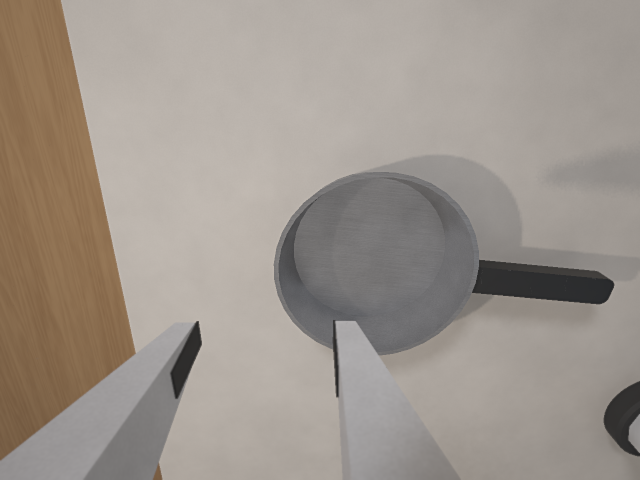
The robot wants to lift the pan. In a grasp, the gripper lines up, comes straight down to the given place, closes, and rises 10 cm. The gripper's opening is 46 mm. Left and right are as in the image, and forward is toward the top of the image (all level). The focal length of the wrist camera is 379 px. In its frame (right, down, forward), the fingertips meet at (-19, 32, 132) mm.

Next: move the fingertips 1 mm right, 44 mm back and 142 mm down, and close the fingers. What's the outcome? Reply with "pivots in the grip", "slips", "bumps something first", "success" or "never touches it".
pivots in the grip

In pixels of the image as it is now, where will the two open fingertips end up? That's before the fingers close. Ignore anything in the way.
(263, 265) and (325, 265)

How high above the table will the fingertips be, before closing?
37 mm

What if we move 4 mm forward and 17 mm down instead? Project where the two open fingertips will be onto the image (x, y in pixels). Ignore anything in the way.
(212, 296) and (331, 294)

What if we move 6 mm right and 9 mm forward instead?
(214, 310) and (349, 308)

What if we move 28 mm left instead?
(119, 332) and (251, 331)

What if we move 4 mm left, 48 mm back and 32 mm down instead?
(224, 375) and (321, 374)
